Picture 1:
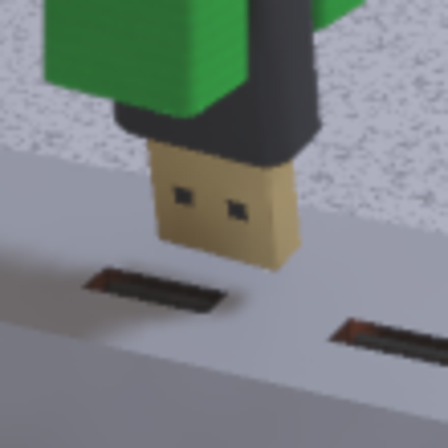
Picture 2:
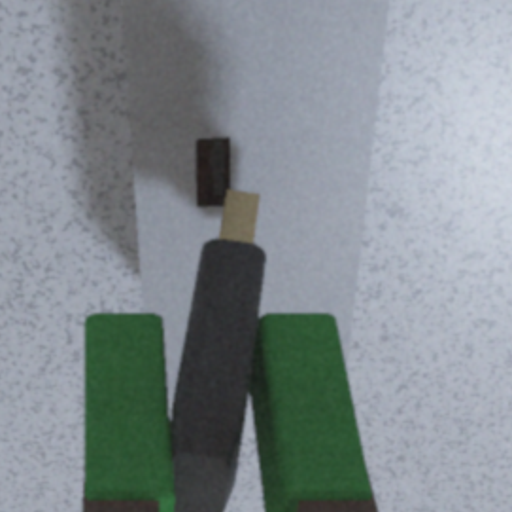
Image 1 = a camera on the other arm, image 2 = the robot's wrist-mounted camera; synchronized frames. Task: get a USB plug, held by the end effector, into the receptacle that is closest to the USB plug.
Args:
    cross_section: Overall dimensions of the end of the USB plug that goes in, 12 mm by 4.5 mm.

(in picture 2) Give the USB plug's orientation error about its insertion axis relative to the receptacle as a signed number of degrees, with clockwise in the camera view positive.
5°
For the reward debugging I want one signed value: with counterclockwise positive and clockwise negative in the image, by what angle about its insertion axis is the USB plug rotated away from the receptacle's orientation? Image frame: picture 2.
-5°
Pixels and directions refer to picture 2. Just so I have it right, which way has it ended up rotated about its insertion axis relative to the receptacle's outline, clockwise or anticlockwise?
Clockwise
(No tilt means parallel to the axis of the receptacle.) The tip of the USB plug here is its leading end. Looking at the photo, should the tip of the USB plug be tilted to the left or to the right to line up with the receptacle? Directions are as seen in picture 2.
To the left.
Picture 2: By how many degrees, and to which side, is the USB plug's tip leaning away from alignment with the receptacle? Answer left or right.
11 degrees, right
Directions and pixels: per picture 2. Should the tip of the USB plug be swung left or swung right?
It should be swung left.
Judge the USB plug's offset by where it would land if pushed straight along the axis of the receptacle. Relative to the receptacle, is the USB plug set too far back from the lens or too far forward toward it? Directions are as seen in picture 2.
Too far back from the lens, 5.9 mm.
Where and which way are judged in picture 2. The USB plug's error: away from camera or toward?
Away from the camera.
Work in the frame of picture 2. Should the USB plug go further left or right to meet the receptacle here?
left
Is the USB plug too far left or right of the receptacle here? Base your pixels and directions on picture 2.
right
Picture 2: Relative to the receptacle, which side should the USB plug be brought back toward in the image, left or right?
Left
